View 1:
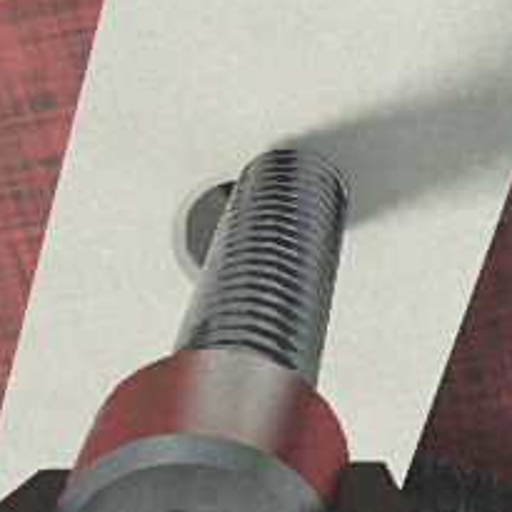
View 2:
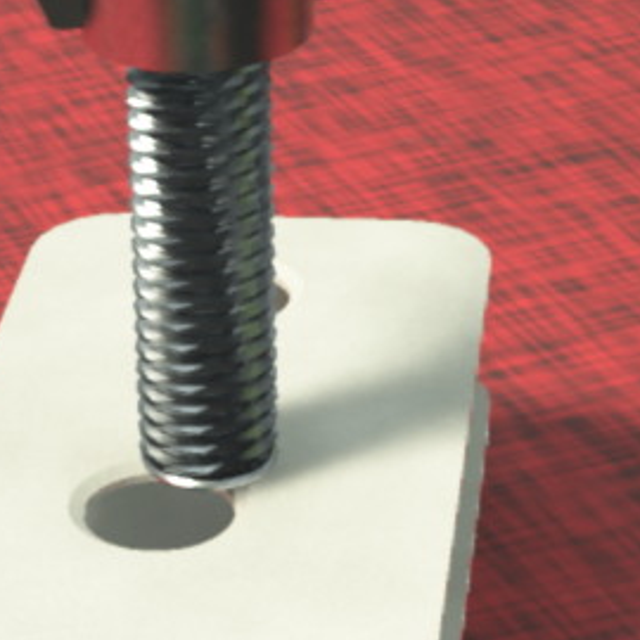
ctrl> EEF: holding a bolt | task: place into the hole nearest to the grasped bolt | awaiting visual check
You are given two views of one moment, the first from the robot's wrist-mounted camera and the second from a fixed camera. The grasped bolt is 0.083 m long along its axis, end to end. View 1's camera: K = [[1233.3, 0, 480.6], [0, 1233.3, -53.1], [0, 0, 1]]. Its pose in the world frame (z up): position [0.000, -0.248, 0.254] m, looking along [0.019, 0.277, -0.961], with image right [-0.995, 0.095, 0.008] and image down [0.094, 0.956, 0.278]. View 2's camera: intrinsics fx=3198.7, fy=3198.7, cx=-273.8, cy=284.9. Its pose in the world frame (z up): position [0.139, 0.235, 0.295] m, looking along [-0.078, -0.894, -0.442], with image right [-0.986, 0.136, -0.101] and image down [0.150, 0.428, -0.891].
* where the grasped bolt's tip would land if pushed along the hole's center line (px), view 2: (209, 466)
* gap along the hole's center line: 0.12 cm
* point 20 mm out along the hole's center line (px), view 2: (152, 378)
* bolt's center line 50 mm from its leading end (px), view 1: (242, 377)
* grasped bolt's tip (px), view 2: (209, 459)
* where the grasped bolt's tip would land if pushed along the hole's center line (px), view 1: (292, 193)

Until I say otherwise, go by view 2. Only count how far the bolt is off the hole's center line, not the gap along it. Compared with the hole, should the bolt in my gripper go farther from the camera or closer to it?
It should go closer to the camera.
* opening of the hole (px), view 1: (244, 239)
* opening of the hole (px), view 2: (158, 503)
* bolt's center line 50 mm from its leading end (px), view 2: (200, 139)
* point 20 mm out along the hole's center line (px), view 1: (222, 303)
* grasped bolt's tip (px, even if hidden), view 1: (291, 196)

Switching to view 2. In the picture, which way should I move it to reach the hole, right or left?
left

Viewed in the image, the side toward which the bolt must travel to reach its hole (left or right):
Left
